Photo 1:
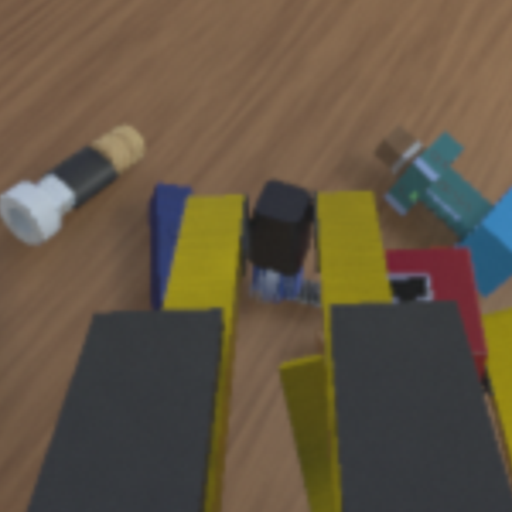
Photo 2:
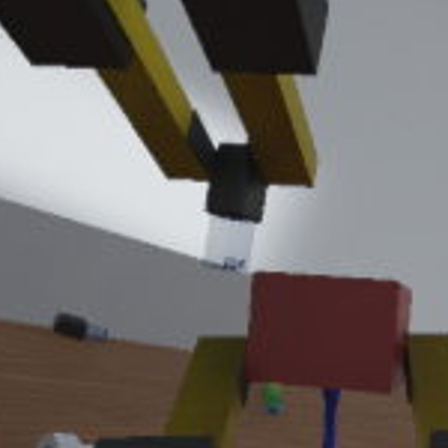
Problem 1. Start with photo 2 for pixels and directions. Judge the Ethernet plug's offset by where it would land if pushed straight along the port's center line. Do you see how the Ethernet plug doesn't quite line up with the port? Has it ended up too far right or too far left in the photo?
It's ended up too far left.
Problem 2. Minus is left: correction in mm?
33 mm
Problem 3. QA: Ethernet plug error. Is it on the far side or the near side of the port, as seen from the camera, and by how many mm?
Far side, 10 mm
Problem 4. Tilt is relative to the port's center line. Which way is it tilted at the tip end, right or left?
left
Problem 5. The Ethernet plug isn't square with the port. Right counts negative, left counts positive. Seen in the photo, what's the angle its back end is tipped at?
-4°
